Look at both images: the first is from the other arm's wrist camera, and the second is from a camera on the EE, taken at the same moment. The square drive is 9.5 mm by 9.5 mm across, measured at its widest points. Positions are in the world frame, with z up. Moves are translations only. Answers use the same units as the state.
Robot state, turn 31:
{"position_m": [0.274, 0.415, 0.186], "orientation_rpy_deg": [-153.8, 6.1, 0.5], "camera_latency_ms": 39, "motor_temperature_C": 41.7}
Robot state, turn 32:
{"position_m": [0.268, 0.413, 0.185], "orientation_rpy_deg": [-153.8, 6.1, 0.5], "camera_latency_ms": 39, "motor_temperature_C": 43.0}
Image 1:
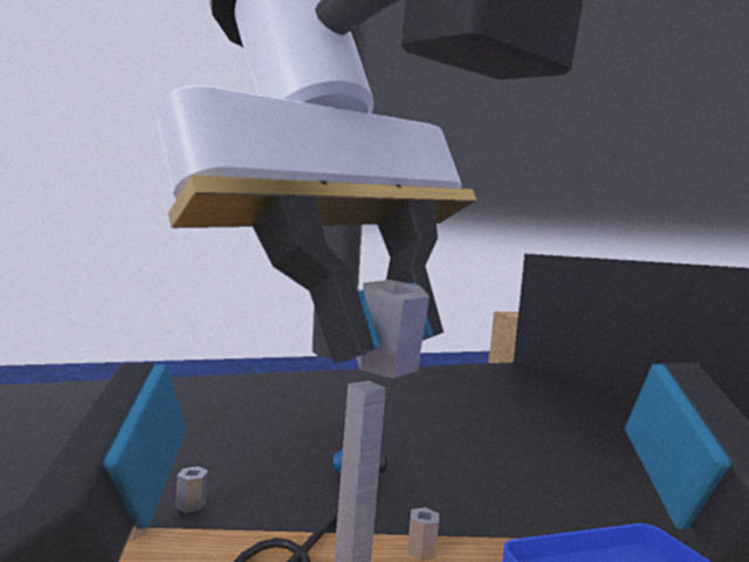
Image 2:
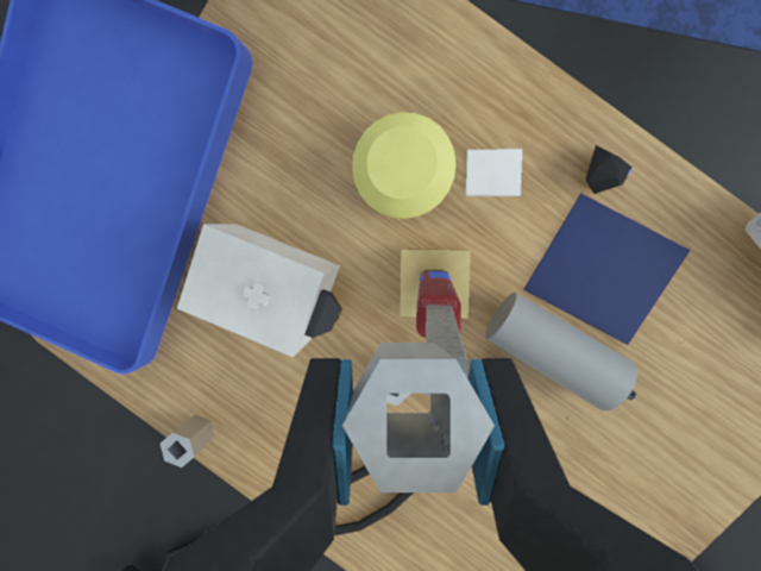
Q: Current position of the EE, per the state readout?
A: [0.268, 0.413, 0.185]
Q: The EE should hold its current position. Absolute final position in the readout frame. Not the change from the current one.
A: [0.268, 0.413, 0.185]
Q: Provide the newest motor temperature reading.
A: 43.0 C
